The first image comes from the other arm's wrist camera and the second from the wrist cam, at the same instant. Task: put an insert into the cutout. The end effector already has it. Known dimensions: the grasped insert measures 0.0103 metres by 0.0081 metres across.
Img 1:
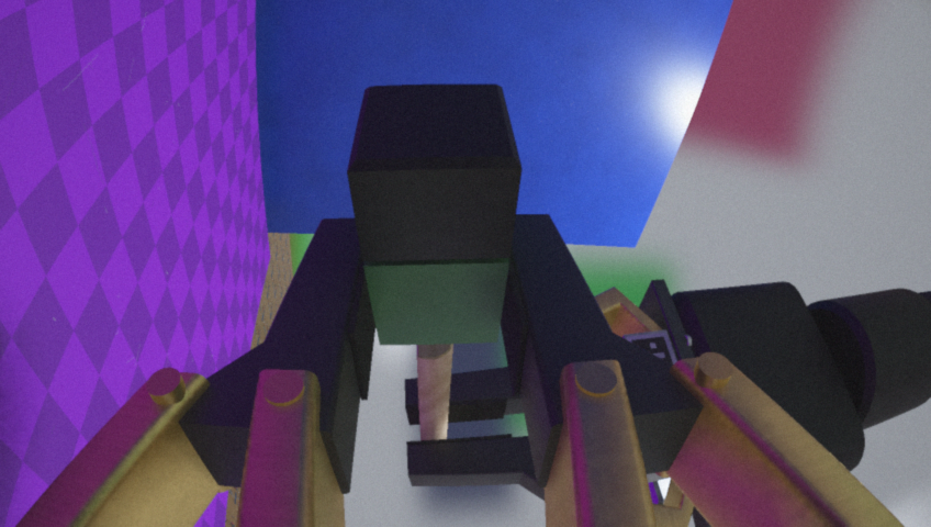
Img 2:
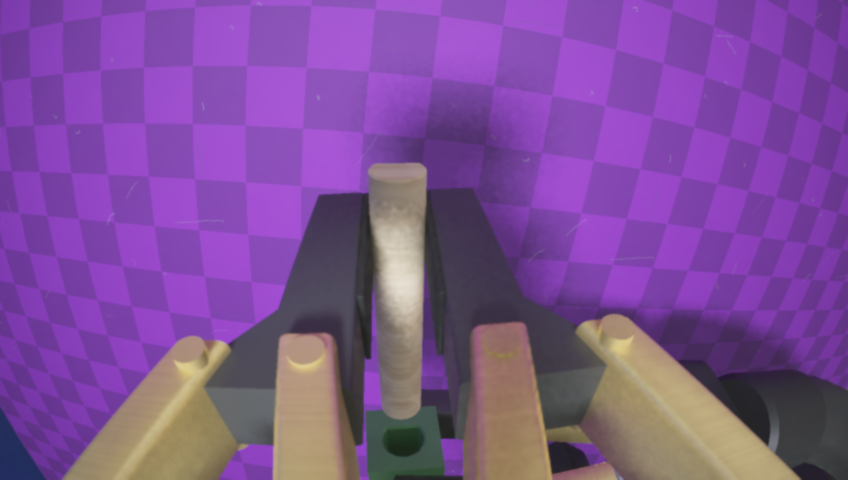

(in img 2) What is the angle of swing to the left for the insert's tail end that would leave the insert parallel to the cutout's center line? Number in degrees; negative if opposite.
1.2
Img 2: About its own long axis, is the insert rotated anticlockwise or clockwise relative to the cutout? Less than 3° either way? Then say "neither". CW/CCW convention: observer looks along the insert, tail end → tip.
neither
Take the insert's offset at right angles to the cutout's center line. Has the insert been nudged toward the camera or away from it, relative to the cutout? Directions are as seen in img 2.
Away from it
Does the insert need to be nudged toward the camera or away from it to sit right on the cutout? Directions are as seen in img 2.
Toward it
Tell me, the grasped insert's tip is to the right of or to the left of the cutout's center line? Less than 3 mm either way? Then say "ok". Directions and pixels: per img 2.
ok
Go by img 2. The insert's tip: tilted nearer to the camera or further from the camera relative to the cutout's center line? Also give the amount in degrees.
1.9° nearer
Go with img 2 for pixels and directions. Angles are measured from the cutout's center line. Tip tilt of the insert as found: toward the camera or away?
As found, the tip is tilted 1.9° toward the camera.
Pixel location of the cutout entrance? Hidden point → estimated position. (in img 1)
x=437, y=297
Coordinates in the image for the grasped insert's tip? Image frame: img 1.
x=429, y=338
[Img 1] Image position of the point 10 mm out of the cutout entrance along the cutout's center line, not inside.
x=438, y=326
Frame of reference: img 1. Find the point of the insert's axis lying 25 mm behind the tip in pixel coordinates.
x=429, y=392
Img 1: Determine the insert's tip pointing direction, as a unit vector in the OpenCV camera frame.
[0.06, -0.68, -0.73]
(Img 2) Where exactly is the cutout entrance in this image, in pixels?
x=403, y=438
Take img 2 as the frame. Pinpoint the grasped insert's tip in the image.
x=400, y=404
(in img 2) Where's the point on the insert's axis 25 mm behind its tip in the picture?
x=399, y=337
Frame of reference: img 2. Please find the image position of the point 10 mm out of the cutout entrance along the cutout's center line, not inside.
x=402, y=419
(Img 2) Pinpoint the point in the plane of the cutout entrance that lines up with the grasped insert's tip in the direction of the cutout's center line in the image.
x=402, y=432
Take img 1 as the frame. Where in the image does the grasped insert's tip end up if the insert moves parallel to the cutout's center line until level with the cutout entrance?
x=427, y=297
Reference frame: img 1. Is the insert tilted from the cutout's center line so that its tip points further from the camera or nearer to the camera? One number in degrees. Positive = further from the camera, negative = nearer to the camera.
1.2
